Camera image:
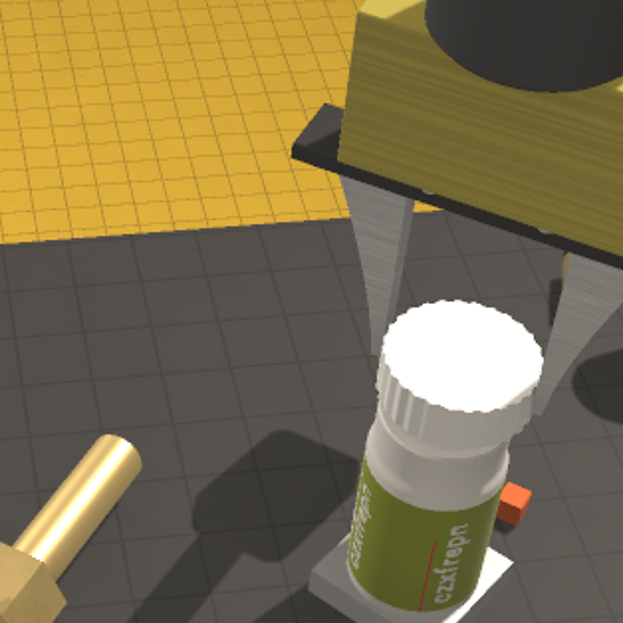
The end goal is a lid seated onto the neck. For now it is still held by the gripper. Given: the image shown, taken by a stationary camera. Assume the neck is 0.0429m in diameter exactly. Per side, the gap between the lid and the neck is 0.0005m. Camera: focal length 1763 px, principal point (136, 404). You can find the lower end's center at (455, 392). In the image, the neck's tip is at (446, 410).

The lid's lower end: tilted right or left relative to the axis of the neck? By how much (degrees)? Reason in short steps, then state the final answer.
Lower end at (455, 392)
10 mm back along its center line: (460, 369)
If it were straight, that would be at (460, 369)
The difference has a component of 0.0 px right
At about 3.28 px/mm, that's 0.0 / 3.28 = 0.0 mm
Its back end leans asin(0.0 / 10) = 0° that way
So: 0°
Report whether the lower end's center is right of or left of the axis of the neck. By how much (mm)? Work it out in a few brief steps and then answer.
Lower end at (455, 392), neck at (446, 410)
Gap along the axis ≈ 8.9 mm
Pushed straight on, it lands at (450, 411)
Its miss has a component of 4.6 px right
Scale that way ≈ 3.2 px/mm
Offset = 4.6 / 3.2 = 1.4 mm
So: 1.4 mm right
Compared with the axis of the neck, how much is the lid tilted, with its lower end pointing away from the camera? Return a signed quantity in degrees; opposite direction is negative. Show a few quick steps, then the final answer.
Lower end at (455, 392)
10 mm back along its center line: (460, 369)
If it were straight, that would be at (460, 369)
The difference has a component of 0.0 px away from the camera
At about 2.22 px/mm, that's 0.0 / 2.22 = 0.0 mm
Its back end leans asin(0.0 / 10) = 0° that way
So: 0
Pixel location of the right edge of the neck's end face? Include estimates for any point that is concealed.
(510, 424)
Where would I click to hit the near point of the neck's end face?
(436, 456)
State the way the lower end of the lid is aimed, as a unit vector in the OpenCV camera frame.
[-0.02, 0.70, 0.72]
